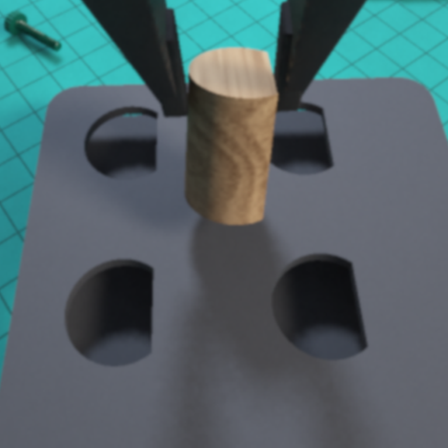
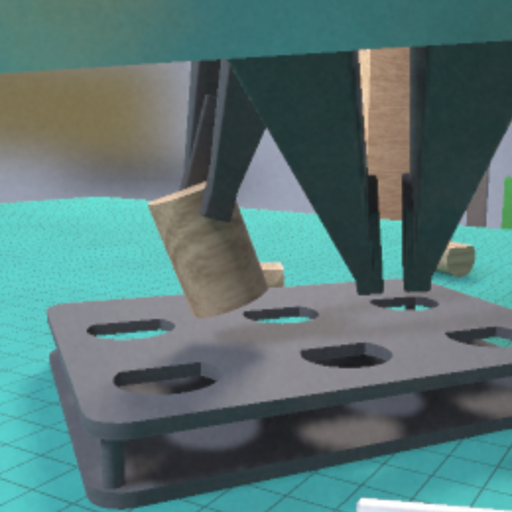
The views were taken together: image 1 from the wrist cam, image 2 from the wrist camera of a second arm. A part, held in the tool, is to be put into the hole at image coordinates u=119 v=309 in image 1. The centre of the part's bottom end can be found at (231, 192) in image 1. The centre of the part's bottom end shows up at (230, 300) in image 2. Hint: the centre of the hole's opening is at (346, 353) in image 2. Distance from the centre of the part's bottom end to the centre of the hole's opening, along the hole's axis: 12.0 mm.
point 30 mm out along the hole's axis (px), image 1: (103, 256)
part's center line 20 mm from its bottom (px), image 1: (237, 129)
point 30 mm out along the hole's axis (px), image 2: (349, 253)
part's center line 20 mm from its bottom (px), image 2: (207, 241)
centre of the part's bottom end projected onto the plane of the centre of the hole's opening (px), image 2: (231, 337)
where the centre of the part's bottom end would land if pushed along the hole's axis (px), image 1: (230, 215)

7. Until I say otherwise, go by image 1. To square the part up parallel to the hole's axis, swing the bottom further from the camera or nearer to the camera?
further

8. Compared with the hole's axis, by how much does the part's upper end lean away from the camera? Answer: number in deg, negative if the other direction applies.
19

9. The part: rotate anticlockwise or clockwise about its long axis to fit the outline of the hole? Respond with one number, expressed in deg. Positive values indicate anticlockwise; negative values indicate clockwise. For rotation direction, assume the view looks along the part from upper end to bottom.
0

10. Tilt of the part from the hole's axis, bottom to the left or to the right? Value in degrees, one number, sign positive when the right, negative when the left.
-5

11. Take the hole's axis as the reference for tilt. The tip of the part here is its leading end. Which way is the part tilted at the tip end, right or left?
Left

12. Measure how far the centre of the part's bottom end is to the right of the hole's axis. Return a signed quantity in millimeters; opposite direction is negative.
32

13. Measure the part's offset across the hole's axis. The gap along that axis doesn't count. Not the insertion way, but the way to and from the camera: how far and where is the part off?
23 mm too far from the camera

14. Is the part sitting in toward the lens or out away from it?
out
